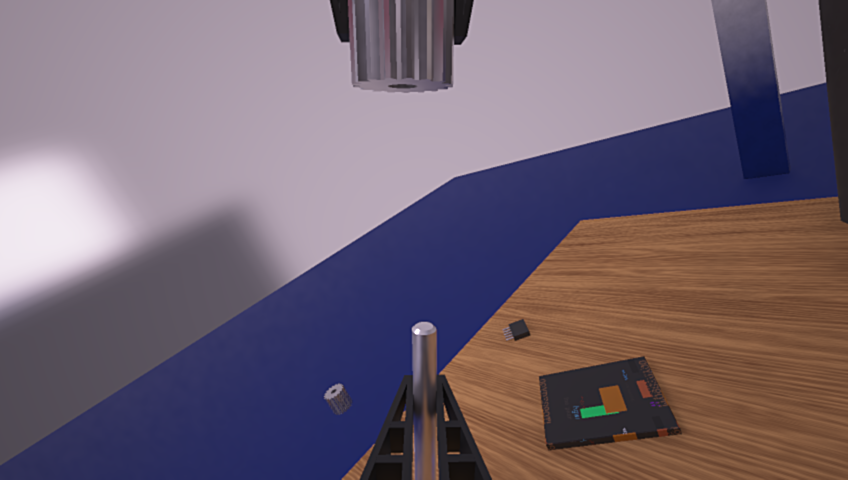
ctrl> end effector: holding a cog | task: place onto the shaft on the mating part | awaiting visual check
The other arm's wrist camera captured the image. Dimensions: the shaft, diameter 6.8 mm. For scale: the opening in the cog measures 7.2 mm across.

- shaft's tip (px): (424, 326)
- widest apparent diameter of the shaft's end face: 18 px
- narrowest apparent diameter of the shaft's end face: 9 px

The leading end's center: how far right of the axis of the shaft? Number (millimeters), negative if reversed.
-4.5

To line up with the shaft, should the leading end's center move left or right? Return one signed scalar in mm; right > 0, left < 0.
4.5
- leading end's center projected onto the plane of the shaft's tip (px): (407, 325)
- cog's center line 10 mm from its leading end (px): (402, 40)
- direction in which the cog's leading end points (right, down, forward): [0.00, 0.97, 0.25]
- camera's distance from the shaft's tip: 10.8 cm
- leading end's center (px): (402, 86)
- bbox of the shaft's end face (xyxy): [415, 322, 433, 330]
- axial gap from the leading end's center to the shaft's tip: 62.9 mm
